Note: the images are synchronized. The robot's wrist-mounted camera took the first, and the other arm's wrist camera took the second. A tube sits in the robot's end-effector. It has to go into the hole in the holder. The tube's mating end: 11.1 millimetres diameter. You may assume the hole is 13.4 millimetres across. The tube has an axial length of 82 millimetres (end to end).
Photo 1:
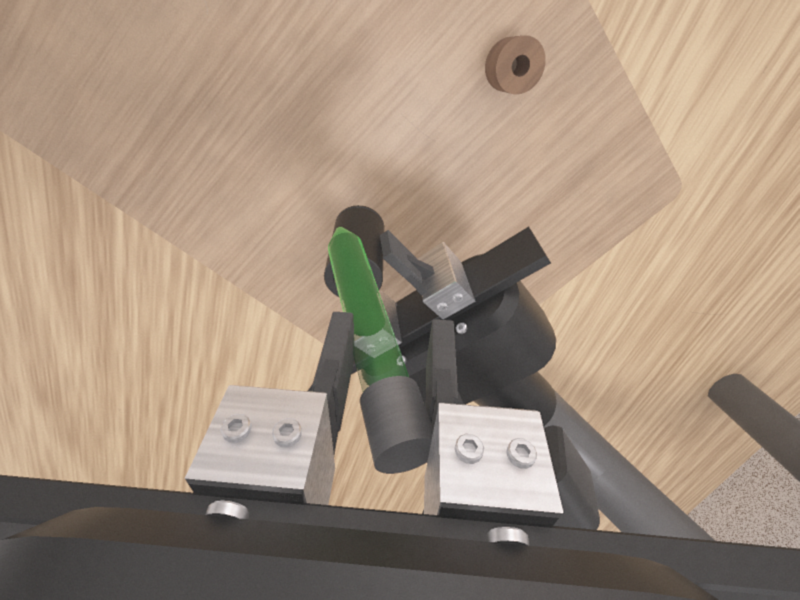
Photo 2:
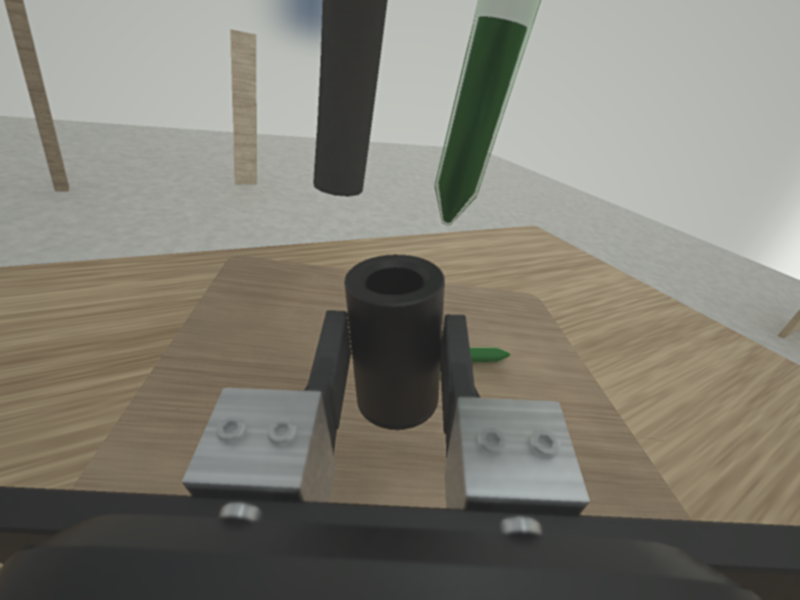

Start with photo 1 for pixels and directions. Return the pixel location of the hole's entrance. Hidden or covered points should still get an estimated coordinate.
(353, 279)
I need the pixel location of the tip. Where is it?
(340, 230)
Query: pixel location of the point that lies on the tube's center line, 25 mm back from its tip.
(353, 276)
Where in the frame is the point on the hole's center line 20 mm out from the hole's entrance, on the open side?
(349, 314)
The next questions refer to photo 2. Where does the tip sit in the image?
(446, 222)
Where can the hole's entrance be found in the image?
(394, 276)
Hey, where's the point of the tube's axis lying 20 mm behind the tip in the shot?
(466, 150)
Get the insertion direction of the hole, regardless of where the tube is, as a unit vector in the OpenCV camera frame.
[0.02, 0.84, 0.54]
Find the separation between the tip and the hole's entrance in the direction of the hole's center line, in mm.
4.3 mm
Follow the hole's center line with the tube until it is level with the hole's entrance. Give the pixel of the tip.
(445, 237)
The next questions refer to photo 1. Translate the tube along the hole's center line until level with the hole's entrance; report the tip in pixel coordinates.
(341, 224)
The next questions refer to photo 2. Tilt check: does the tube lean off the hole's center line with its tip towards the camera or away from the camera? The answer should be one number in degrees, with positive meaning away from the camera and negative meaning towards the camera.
11.0
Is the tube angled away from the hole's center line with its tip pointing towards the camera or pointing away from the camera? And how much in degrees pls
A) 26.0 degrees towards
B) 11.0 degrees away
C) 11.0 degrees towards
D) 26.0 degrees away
B
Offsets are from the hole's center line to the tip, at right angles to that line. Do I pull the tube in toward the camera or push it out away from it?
Pull it in toward the camera, 21.3 mm.
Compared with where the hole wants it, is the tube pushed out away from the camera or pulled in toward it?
Pushed out
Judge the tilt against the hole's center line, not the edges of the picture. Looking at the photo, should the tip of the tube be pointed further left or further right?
It should be pointed further right.
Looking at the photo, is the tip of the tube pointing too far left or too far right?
It's pointing too far left.
